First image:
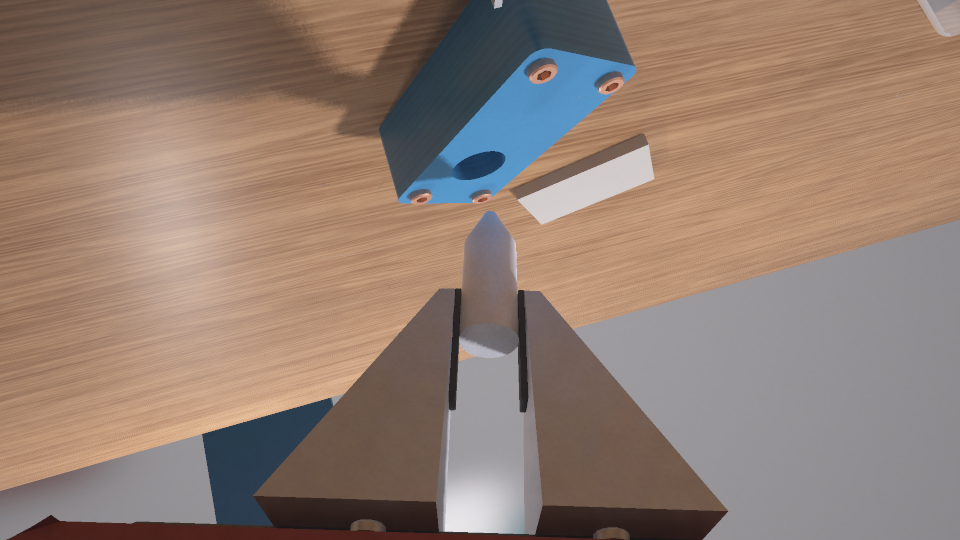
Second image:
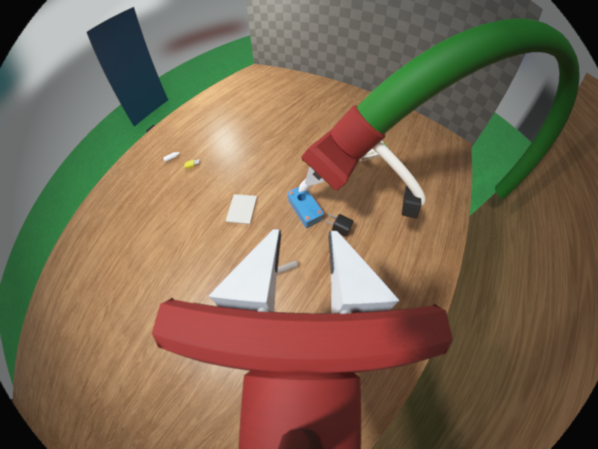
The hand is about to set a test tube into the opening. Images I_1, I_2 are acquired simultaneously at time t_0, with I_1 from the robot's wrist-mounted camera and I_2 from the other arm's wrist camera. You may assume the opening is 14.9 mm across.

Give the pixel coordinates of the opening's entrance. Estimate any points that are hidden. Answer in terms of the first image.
[478, 166]

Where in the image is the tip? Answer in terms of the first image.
[490, 215]

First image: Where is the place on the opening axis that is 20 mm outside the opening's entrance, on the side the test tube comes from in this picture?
[501, 234]

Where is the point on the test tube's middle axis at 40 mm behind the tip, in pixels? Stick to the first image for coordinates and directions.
[488, 338]

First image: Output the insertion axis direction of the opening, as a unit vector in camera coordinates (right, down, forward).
[-0.28, -0.92, 0.26]

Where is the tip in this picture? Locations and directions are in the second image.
[299, 191]

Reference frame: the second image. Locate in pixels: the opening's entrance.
[301, 197]

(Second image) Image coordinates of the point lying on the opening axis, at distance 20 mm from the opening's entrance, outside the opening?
[301, 189]

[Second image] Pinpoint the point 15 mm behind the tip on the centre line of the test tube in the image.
[304, 186]

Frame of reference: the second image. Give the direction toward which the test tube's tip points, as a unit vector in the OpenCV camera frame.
[-0.52, 0.43, 0.74]

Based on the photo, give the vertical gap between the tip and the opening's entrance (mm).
12.7 mm

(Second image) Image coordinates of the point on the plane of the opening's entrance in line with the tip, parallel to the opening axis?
[299, 196]

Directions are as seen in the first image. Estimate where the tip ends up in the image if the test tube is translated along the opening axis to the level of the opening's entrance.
[476, 173]

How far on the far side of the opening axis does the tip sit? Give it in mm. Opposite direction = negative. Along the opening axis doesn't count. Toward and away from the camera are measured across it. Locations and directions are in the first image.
4.0

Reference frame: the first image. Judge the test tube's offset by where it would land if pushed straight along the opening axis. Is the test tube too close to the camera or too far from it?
Too far

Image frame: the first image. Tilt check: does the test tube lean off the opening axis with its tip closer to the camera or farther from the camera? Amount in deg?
farther, 30°

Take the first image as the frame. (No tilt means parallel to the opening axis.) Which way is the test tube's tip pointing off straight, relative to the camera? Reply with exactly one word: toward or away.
away
